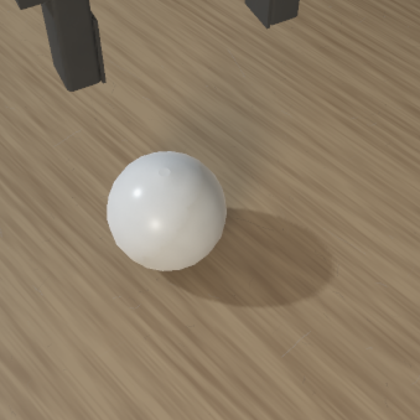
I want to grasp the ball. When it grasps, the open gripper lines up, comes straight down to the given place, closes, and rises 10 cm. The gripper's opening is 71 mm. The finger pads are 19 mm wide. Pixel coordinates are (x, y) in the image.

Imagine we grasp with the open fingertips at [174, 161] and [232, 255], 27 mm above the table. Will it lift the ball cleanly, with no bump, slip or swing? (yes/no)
yes
